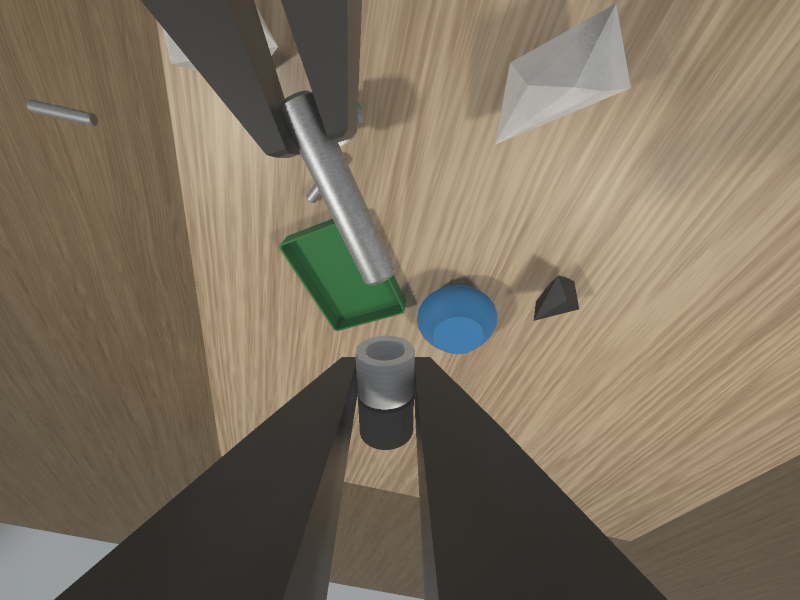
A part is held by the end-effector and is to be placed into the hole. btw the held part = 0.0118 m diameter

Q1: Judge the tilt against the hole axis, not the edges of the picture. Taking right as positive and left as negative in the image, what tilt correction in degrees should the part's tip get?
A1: -24°
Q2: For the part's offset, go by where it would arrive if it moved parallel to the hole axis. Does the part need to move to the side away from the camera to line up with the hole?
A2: No
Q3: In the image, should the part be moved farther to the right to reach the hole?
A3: Yes
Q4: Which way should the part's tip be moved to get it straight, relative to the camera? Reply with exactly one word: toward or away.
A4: away
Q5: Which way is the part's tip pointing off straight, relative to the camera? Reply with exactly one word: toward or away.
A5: toward
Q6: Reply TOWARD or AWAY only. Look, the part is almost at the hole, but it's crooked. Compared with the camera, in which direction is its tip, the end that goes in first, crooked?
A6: TOWARD
